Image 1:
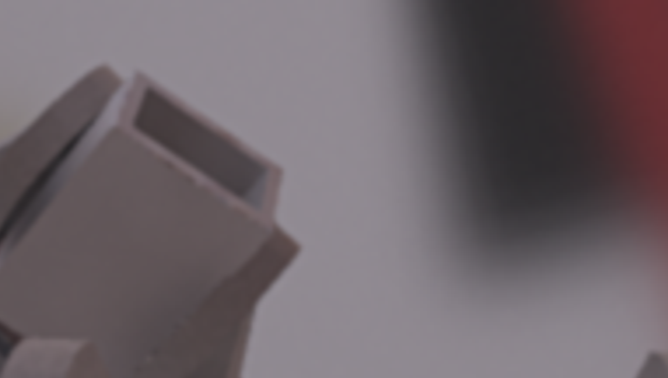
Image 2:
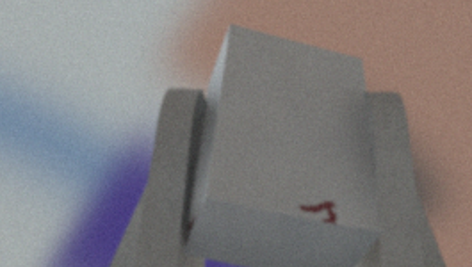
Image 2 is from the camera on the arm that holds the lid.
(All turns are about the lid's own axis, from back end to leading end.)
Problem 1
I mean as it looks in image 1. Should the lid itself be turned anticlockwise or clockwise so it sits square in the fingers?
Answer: Clockwise

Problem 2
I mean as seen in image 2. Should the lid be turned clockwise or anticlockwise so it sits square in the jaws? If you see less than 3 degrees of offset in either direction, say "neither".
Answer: Anticlockwise
